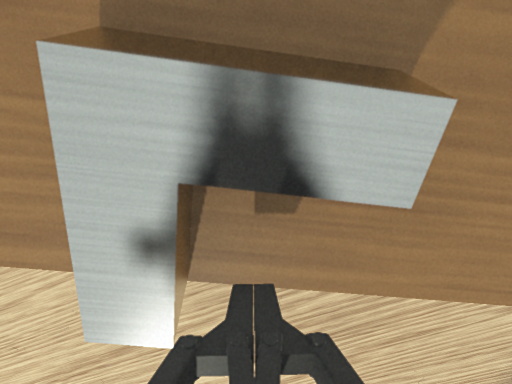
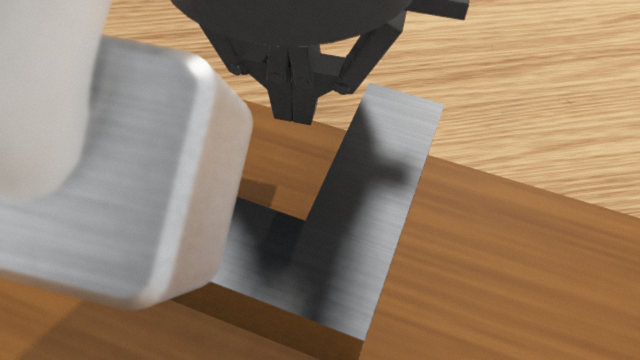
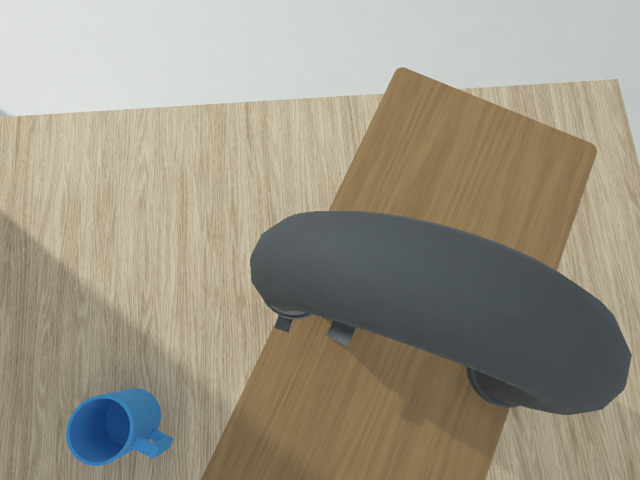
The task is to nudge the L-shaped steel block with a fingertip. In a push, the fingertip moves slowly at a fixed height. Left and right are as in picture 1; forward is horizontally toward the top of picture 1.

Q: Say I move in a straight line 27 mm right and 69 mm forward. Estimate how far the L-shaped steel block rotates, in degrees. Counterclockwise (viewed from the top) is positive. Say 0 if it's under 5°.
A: 18

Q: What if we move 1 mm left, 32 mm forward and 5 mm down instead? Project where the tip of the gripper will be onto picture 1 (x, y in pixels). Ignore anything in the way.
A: (249, 217)

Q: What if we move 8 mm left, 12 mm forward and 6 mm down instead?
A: (231, 259)

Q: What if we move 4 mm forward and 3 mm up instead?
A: (253, 290)

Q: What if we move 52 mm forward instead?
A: (252, 173)
